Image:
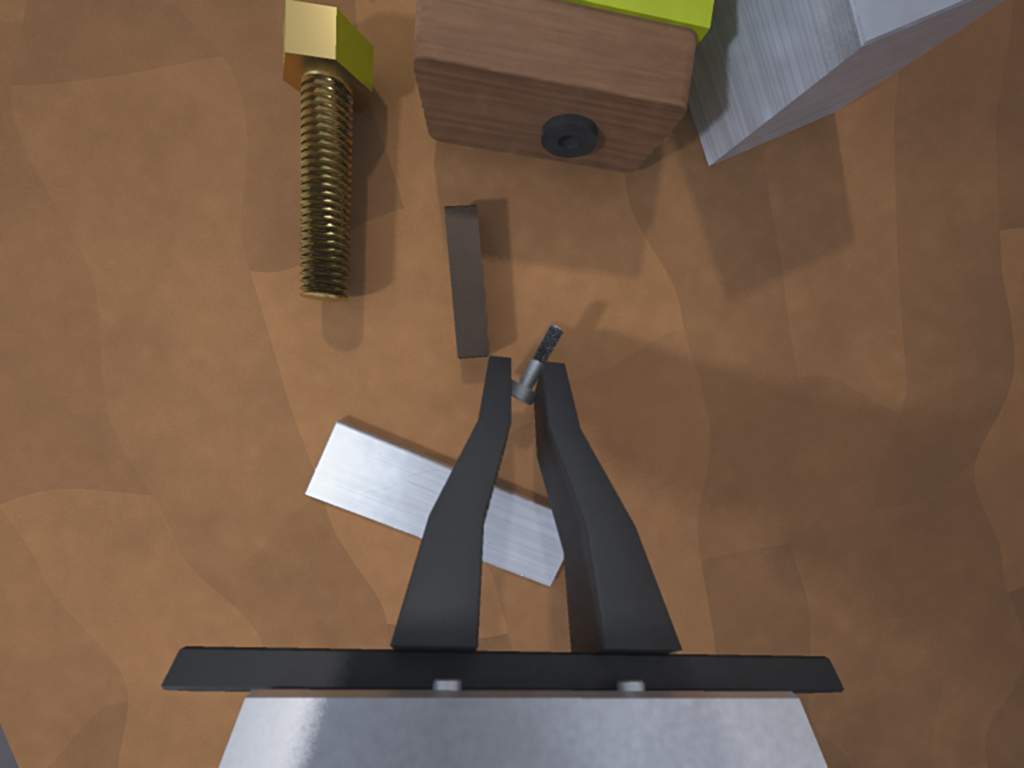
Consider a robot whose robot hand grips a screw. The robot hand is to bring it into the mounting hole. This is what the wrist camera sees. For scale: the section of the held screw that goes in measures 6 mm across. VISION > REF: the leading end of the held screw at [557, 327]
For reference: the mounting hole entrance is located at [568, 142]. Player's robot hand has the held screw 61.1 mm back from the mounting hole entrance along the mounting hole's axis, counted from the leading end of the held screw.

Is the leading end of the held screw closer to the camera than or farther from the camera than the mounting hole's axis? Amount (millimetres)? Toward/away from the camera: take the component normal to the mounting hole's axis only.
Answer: 4.0 mm farther
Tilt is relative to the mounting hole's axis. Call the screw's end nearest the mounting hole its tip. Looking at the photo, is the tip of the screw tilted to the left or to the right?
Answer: To the right.
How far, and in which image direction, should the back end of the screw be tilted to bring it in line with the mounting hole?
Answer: 23° to the right
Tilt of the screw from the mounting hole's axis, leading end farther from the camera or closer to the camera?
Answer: Farther
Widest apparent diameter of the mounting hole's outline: 22 px
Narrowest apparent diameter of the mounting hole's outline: 13 px
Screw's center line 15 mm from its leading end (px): [537, 364]
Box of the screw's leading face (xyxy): [550, 323, 564, 331]
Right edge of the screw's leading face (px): [564, 331]
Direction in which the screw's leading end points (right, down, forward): [0.49, -0.87, -0.04]
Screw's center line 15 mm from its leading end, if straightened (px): [552, 369]
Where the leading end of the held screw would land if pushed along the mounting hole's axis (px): [578, 149]
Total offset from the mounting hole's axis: 5.4 mm
